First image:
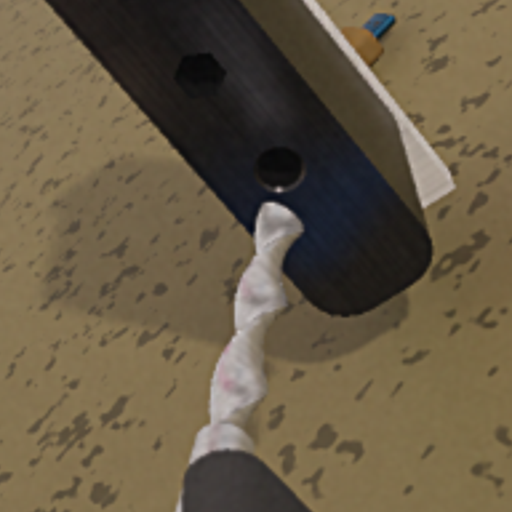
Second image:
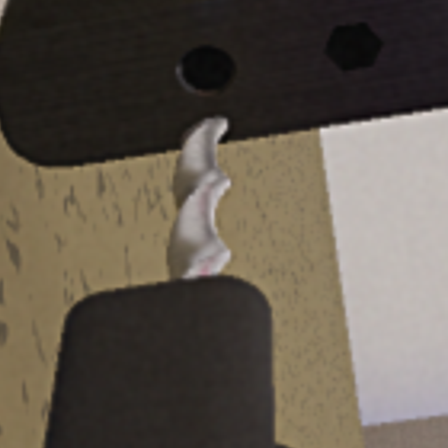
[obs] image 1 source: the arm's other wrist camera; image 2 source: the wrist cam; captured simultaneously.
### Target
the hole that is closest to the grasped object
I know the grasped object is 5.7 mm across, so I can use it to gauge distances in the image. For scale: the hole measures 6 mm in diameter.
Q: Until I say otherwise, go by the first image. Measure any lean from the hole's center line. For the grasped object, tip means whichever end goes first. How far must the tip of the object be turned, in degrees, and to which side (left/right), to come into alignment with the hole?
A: 10 degrees, left

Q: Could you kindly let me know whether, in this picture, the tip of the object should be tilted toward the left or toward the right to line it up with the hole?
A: The tip should be tilted toward the left.

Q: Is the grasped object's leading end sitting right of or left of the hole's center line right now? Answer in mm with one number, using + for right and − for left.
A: 0

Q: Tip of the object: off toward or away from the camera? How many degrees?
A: Toward, 3°

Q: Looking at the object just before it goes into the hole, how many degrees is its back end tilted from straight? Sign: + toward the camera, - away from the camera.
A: -3°

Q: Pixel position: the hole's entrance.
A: [279, 169]

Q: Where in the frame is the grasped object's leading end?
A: [282, 216]

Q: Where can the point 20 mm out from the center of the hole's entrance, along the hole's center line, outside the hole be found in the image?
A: [285, 249]

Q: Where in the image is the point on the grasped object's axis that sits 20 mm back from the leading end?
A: [256, 319]

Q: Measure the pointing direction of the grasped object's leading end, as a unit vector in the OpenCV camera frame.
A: [0.20, -0.47, 0.86]

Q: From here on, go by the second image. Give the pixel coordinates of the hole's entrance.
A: [206, 70]

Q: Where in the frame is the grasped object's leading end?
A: [203, 132]

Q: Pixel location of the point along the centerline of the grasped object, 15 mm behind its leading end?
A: [201, 197]

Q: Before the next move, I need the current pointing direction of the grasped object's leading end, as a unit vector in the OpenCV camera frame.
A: [0.02, -0.24, 0.97]

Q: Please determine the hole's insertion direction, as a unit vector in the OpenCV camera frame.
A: [0.03, -0.41, 0.91]

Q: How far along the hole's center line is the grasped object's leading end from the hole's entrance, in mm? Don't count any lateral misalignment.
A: 12 mm

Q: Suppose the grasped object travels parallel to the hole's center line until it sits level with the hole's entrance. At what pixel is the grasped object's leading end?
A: [206, 70]

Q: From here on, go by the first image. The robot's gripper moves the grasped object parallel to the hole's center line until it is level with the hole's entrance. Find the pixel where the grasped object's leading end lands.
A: [278, 169]
